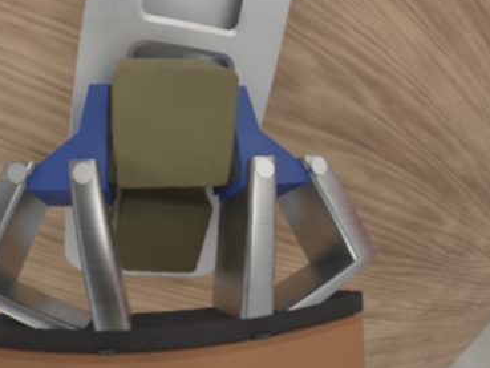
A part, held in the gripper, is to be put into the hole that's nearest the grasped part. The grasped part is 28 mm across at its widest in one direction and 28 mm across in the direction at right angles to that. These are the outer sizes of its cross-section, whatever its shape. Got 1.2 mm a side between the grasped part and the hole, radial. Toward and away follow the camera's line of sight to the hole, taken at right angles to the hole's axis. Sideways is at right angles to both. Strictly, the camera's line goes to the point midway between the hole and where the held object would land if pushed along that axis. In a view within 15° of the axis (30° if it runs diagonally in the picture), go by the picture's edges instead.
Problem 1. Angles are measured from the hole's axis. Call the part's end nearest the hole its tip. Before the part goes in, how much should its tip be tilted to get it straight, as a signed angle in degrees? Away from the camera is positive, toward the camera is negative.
-2°
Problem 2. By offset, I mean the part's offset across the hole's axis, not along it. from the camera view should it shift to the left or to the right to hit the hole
to the right
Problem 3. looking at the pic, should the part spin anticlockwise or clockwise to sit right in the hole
clockwise
